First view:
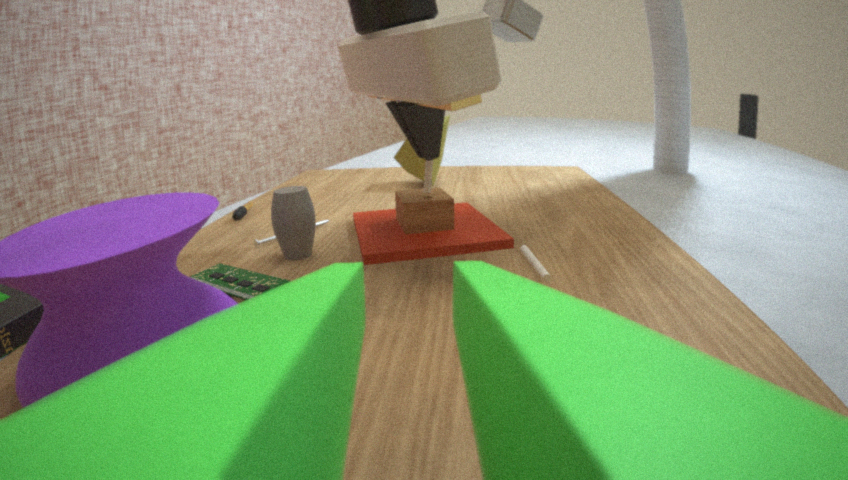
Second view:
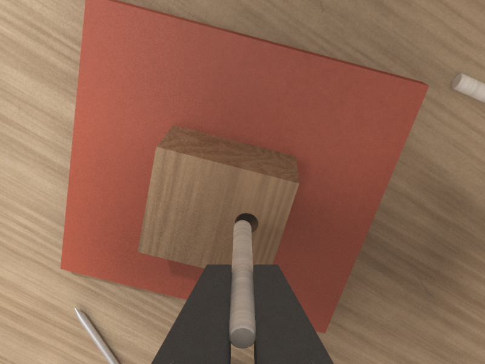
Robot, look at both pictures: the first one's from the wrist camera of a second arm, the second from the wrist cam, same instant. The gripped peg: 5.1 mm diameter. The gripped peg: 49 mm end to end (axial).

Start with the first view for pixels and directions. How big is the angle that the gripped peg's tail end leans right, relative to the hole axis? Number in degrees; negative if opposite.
6.1

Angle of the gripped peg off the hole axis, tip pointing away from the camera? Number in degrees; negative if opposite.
1.3

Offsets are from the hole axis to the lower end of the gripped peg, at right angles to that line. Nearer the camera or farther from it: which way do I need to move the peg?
Nearer the camera.
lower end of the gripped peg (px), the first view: (427, 192)
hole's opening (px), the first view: (427, 197)
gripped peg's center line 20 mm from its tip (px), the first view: (429, 165)
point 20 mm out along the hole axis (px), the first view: (426, 169)
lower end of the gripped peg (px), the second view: (242, 227)
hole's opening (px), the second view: (246, 223)
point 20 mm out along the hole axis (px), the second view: (241, 261)
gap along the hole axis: 0.32 cm
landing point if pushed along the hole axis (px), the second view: (243, 222)
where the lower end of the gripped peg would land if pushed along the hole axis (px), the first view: (427, 197)
